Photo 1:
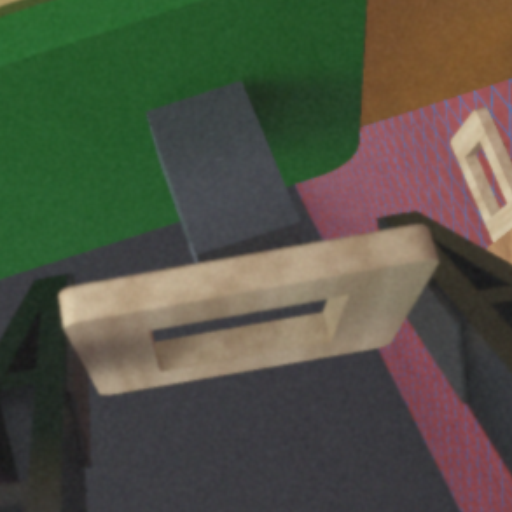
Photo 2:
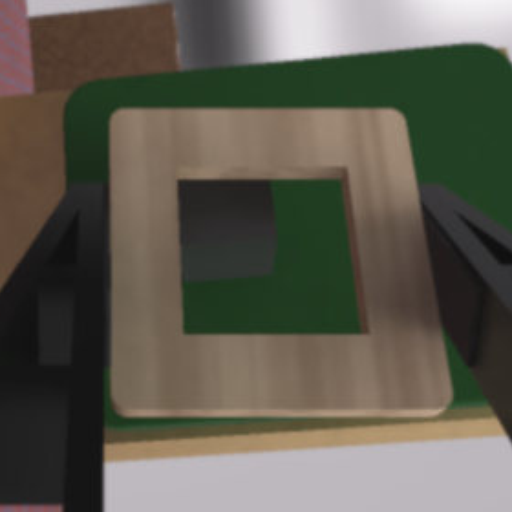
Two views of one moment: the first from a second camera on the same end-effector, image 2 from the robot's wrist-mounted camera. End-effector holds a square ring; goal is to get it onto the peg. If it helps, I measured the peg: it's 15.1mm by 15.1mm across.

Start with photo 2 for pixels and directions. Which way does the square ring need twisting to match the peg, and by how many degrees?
Counterclockwise, 2.7°
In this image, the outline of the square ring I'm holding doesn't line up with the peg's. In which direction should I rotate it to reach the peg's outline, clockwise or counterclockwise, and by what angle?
Counterclockwise, 2.7°.
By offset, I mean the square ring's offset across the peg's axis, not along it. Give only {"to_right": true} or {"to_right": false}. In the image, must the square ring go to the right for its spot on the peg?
{"to_right": false}
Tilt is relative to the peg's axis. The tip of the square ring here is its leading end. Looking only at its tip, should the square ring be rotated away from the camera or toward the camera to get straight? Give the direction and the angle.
Away from the camera, 7.5°
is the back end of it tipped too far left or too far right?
right
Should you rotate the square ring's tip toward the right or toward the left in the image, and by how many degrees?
Toward the right, 6.2°
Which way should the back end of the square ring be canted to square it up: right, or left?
It should be canted left.
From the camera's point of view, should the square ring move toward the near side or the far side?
Toward the far side.
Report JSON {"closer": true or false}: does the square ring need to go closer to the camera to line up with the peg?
{"closer": false}
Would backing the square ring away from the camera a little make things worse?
No
